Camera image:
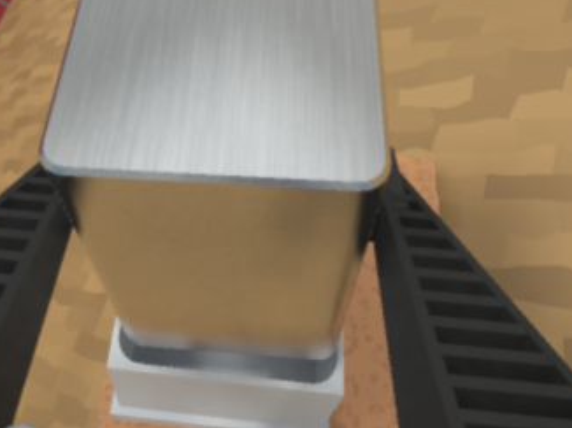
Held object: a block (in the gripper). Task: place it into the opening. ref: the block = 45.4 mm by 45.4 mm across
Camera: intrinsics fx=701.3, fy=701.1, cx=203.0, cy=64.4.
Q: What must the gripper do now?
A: Tilt the block's tail end 4 degrees right, pivoting on its tip. Then guide it straight in.
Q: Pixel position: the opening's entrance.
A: (233, 266)
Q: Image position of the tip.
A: (235, 251)
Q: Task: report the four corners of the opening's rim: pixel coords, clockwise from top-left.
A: (148, 168), (335, 186), (338, 386), (114, 361)
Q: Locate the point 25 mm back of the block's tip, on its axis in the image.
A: (232, 201)
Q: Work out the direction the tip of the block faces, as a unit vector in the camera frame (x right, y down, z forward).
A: [0.06, 0.61, 0.79]
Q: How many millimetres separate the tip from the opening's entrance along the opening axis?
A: 7 mm
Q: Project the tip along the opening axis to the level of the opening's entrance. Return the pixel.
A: (234, 263)
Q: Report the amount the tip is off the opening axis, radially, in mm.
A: 1 mm
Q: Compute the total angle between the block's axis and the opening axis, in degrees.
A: 5 degrees
